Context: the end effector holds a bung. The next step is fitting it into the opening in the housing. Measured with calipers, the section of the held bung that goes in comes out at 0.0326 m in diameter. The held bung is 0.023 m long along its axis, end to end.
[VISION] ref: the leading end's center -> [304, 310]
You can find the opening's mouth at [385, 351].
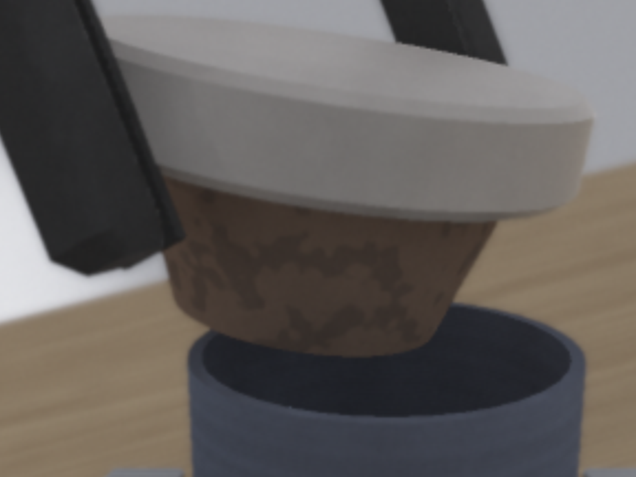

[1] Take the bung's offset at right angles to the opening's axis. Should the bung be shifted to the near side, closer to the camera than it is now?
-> Yes
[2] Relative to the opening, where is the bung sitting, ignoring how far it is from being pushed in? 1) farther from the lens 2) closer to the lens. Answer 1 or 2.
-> 1
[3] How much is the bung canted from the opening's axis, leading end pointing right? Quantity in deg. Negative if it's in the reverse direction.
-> -8
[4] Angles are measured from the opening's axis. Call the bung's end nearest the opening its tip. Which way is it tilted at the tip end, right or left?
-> left
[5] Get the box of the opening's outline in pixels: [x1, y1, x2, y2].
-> [201, 301, 571, 416]
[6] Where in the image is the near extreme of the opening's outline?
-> [392, 417]
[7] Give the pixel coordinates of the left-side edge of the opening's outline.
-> [202, 351]
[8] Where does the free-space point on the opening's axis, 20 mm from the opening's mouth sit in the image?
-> [388, 126]
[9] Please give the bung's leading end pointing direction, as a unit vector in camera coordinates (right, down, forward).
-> [-0.15, 0.92, 0.38]
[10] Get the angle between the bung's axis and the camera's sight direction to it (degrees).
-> 73
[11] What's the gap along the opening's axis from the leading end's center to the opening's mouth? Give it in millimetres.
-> 1.9 mm
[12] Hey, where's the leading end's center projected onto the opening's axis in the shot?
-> [385, 330]
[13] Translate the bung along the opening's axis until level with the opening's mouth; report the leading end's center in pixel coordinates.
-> [304, 330]
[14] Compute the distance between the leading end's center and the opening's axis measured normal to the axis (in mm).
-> 9.9
